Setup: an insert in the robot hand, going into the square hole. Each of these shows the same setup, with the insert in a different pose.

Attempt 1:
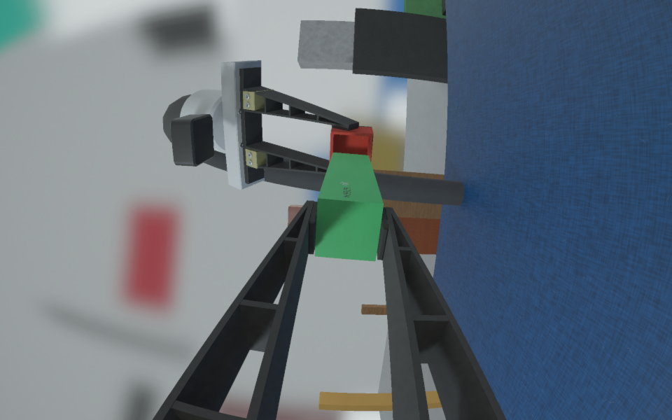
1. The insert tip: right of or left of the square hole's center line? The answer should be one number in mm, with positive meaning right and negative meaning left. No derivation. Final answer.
-0.5
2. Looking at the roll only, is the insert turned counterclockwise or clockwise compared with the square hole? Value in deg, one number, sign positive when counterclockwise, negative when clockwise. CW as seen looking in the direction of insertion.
-1
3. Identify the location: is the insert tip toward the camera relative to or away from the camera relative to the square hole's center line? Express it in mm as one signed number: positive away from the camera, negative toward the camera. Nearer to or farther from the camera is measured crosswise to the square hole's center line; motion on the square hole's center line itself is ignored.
5.0
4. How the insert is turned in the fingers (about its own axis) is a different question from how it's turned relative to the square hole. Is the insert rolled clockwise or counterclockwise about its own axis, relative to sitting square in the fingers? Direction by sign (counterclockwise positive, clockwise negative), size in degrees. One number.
0
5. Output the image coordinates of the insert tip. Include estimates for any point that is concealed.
(349, 171)
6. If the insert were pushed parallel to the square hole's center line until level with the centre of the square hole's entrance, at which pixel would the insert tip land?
(349, 159)
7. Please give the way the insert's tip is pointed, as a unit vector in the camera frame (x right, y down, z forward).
[0.05, -0.35, 0.94]

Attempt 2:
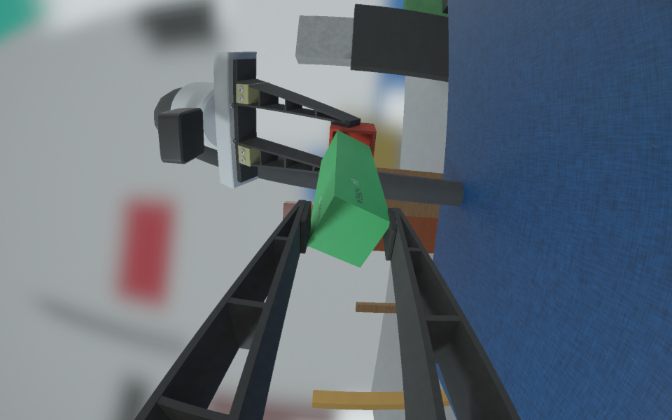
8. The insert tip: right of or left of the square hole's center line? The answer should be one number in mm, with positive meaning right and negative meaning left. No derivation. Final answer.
-3.9
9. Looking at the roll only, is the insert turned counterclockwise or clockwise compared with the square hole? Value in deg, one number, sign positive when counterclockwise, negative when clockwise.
-23
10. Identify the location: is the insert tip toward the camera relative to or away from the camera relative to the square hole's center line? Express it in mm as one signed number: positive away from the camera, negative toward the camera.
-0.8
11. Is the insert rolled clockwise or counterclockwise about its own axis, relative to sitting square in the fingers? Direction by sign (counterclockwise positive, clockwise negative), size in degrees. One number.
-23
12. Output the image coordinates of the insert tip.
(345, 153)
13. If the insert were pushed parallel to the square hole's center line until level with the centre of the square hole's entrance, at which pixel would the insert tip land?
(345, 150)
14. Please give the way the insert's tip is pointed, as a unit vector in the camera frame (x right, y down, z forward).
[0.02, -0.47, 0.88]

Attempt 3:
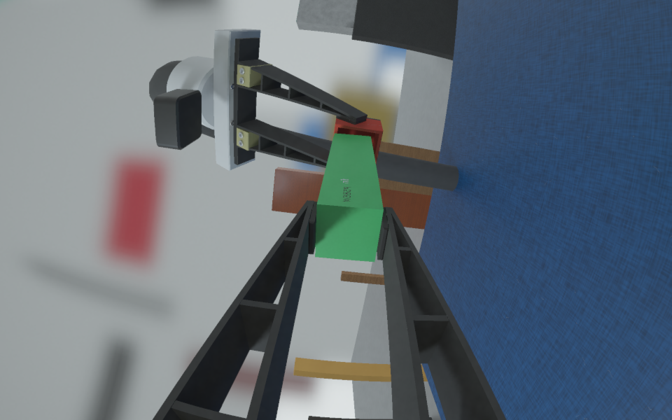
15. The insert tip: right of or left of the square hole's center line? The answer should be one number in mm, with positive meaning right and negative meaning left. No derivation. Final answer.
-2.8
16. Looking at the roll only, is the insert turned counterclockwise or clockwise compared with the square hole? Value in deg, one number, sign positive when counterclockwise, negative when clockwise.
4
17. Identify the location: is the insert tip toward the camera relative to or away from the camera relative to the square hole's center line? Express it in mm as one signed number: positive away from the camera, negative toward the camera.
1.4
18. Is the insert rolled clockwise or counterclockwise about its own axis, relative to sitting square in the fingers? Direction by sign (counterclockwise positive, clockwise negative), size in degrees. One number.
0
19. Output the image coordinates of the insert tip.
(351, 151)
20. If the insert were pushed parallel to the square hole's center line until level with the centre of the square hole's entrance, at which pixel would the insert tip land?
(351, 151)
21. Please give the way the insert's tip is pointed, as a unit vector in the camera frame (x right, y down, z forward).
[0.06, -0.48, 0.87]

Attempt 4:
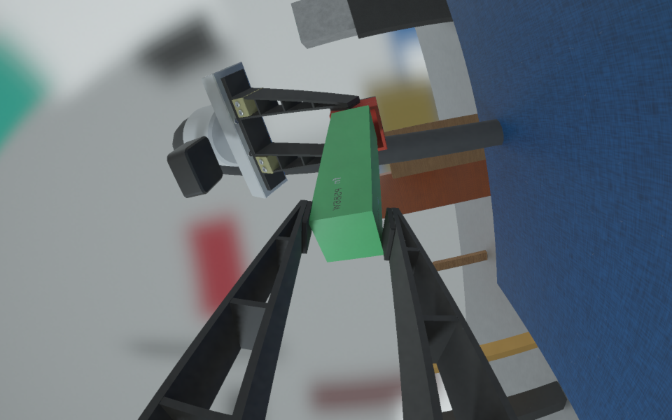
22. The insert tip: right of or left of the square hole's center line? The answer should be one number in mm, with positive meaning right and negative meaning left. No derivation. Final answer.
-2.8
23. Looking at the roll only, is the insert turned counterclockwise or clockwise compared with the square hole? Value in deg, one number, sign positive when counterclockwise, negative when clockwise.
0
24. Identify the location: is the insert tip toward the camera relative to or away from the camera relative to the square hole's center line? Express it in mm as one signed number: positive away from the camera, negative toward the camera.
-5.4
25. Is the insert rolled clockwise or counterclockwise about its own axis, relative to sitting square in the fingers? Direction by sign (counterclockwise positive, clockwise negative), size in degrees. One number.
19
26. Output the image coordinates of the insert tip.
(354, 125)
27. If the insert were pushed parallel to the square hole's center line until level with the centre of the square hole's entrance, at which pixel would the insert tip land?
(354, 124)
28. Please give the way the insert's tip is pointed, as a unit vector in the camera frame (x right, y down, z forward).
[0.08, -0.65, 0.75]

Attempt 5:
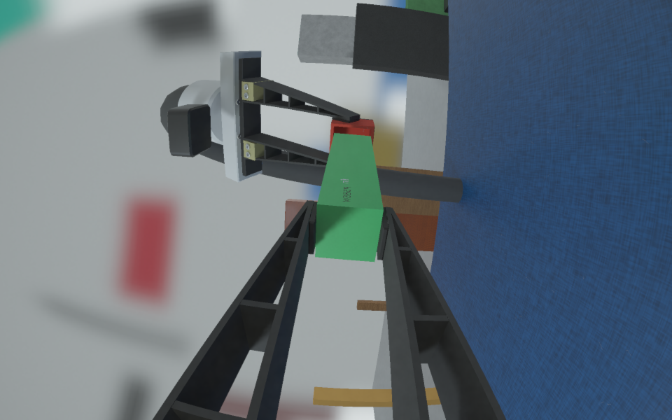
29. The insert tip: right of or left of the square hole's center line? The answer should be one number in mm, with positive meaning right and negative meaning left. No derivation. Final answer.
0.1
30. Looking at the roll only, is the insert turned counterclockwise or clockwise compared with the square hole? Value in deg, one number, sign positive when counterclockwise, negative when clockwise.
0
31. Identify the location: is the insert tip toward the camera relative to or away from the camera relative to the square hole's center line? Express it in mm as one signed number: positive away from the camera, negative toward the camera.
-2.0
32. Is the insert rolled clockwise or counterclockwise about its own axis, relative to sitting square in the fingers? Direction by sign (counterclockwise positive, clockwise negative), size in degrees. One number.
0
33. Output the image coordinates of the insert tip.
(351, 151)
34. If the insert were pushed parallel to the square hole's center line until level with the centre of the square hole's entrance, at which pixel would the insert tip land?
(351, 142)
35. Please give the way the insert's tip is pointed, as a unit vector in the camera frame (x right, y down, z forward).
[0.06, -0.48, 0.87]

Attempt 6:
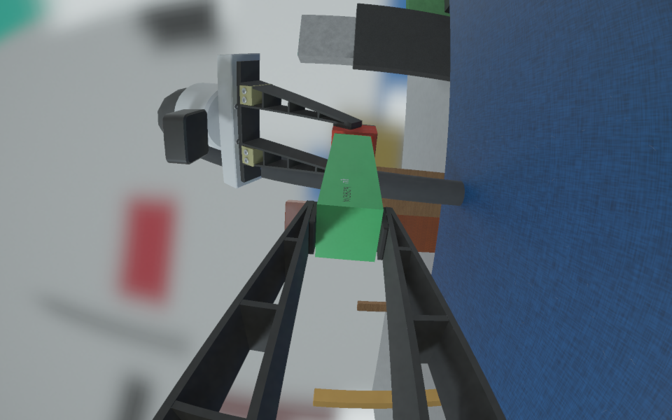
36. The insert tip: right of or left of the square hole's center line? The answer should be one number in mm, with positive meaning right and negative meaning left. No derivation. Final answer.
-1.3
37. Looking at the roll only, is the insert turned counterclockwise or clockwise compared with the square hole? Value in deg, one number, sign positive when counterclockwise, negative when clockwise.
0
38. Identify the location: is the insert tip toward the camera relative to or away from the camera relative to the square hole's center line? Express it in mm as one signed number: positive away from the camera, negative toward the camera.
-4.3
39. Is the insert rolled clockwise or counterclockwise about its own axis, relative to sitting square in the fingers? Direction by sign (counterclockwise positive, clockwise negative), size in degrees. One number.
0
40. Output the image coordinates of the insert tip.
(351, 151)
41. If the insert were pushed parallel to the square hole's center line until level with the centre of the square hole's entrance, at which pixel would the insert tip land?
(351, 147)
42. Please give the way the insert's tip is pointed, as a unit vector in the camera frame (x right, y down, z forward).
[0.06, -0.48, 0.87]

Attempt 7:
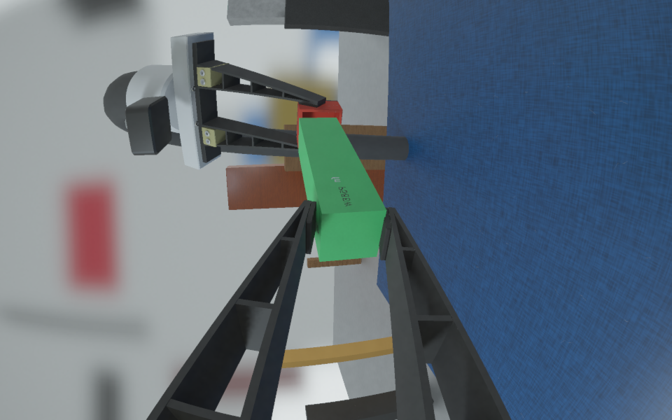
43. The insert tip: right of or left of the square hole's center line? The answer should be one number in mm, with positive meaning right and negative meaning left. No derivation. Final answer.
-2.9
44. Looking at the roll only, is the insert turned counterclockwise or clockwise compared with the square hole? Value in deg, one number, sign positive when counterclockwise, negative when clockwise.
1
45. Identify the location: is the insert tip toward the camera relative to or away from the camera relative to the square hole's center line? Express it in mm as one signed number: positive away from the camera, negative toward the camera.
-8.8
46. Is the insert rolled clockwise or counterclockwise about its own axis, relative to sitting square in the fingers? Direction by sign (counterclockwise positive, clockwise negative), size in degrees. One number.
-1
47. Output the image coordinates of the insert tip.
(317, 135)
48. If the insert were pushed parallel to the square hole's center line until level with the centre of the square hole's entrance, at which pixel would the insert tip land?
(312, 119)
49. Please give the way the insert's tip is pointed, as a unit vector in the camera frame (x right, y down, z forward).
[-0.18, -0.59, 0.79]

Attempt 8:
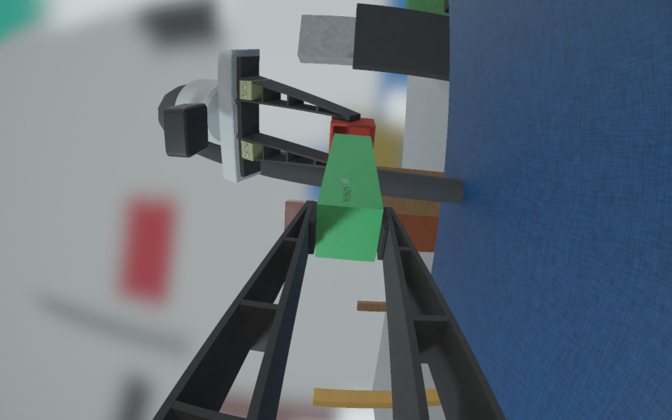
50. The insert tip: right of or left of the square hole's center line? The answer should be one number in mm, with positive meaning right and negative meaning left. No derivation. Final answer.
0.0
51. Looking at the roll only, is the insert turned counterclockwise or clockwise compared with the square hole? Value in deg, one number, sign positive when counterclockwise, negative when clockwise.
0
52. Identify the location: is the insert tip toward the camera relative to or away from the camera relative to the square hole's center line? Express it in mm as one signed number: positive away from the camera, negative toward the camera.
0.0
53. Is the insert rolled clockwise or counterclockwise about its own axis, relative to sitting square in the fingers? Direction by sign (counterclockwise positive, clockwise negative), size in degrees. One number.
0
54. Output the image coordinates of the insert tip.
(351, 151)
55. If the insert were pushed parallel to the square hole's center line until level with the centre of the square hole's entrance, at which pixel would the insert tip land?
(351, 145)
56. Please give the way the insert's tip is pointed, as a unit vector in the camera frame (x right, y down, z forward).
[0.06, -0.48, 0.87]
